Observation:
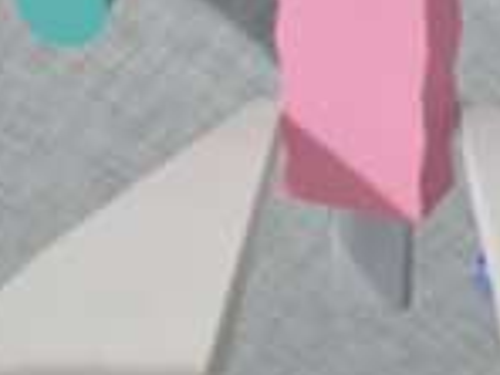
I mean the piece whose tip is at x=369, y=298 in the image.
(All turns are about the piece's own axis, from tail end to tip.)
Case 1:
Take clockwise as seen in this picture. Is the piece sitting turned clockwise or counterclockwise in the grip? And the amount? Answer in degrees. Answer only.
Clockwise, 23°
